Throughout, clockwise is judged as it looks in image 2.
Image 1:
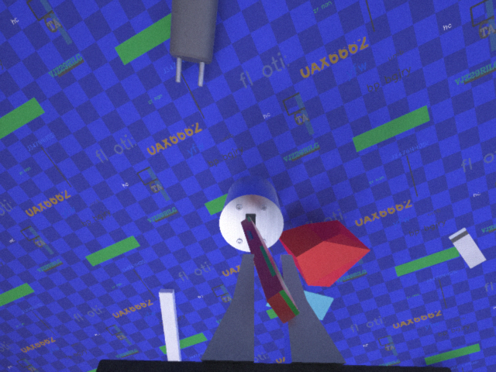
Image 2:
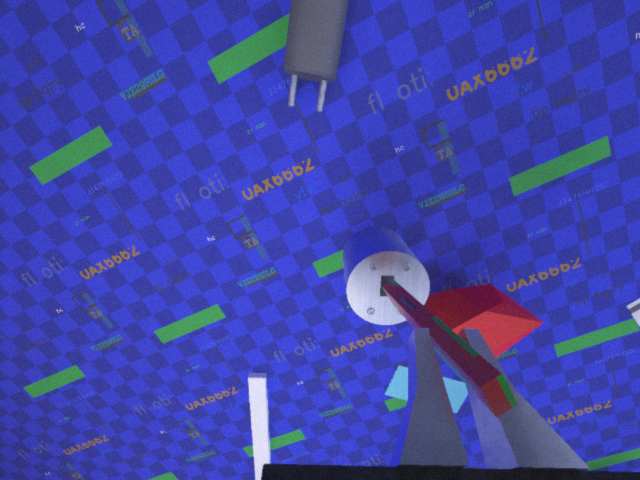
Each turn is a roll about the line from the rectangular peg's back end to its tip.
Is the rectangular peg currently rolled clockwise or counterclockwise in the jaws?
counterclockwise
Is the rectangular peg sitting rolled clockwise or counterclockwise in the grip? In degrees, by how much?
counterclockwise, 31.7 degrees
